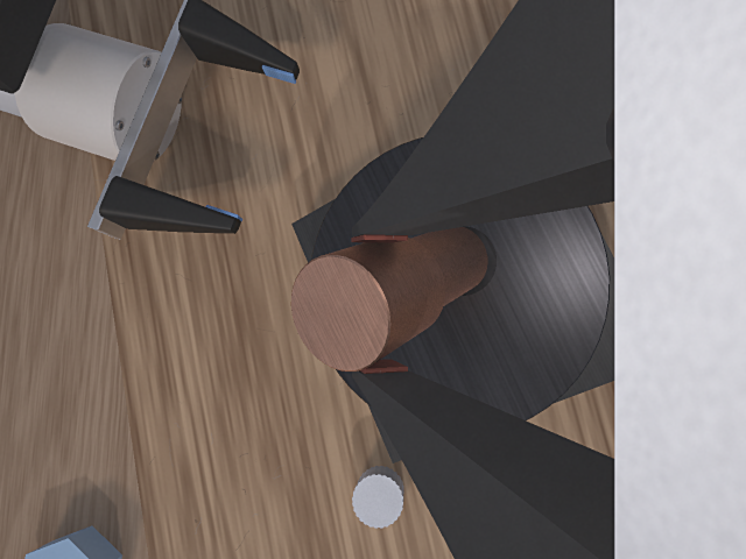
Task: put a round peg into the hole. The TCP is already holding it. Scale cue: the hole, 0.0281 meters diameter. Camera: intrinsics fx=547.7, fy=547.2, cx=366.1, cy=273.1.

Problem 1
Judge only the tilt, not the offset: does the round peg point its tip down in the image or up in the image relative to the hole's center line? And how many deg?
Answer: Up, 13°
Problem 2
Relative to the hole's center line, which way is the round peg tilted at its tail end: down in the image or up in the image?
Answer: Down
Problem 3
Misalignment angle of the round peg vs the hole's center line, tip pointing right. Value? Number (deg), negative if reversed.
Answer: 12
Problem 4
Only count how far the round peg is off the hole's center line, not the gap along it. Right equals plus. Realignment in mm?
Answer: 1 mm
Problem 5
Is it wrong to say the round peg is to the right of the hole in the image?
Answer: Yes
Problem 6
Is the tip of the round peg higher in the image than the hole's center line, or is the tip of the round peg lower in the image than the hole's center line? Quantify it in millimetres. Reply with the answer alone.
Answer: Higher, 1 mm
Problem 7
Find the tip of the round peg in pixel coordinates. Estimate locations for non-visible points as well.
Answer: (455, 259)
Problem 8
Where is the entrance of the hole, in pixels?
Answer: (461, 261)
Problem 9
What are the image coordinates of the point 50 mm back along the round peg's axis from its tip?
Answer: (392, 288)
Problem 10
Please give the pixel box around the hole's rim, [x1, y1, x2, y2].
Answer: [427, 226, 496, 295]
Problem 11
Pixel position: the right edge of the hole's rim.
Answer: (496, 260)
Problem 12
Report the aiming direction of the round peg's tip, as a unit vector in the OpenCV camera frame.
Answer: [0.53, -0.21, 0.82]
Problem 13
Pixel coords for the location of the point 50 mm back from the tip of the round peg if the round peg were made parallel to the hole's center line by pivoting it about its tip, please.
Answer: (421, 252)
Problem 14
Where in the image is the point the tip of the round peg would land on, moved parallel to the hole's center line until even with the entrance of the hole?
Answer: (459, 259)
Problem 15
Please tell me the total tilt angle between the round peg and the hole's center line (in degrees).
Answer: 18°
